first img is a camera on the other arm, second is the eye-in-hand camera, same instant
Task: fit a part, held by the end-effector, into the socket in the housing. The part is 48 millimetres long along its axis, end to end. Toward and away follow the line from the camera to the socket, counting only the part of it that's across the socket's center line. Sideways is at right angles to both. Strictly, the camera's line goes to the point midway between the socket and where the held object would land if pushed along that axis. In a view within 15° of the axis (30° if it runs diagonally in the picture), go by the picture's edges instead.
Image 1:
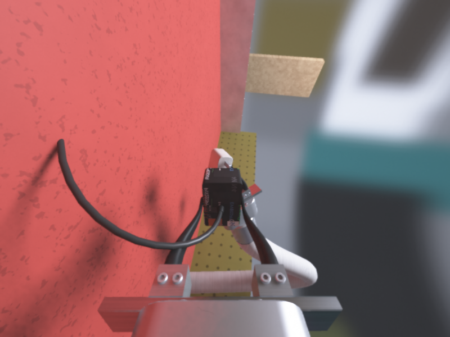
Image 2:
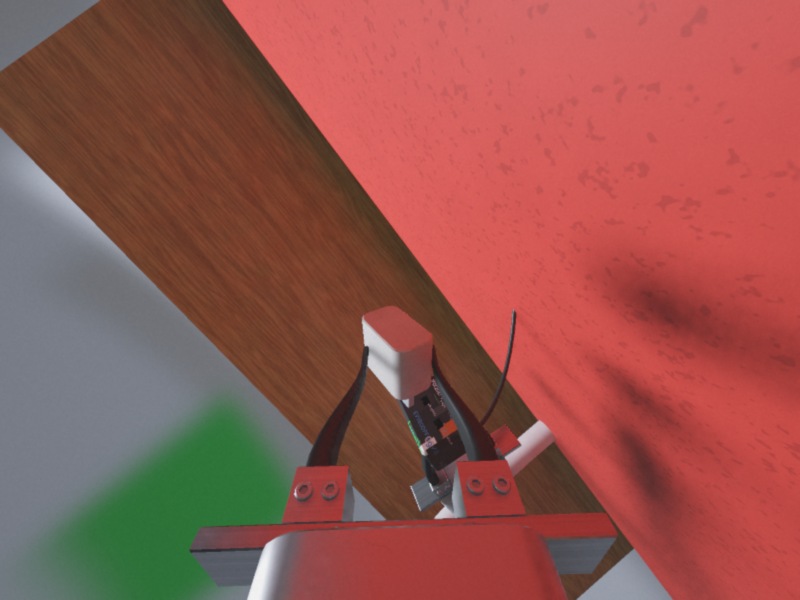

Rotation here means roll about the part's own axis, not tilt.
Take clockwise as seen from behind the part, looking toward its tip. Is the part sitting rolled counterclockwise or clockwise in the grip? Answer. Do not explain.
Counterclockwise

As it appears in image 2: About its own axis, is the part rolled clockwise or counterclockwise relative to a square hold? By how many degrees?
Counterclockwise, 32°
